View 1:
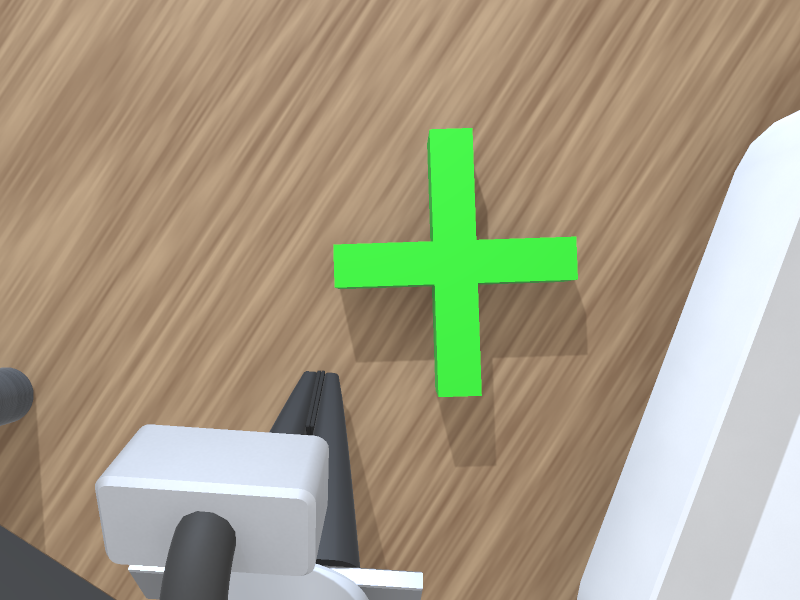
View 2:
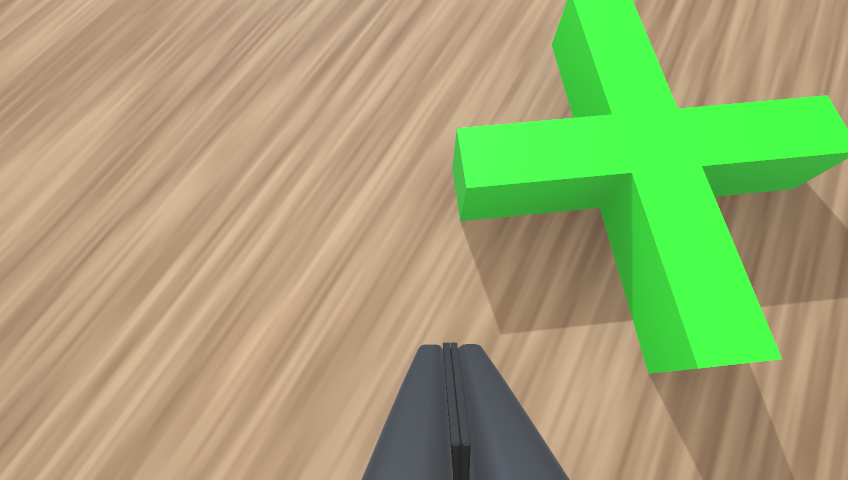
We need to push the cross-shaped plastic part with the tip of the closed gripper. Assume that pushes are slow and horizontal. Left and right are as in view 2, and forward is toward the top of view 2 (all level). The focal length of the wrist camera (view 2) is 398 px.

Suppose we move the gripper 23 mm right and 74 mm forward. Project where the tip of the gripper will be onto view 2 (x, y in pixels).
(512, 128)

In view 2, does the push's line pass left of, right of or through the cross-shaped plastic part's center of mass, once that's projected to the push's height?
Left of it

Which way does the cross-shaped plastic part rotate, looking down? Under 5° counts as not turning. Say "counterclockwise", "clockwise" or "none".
clockwise
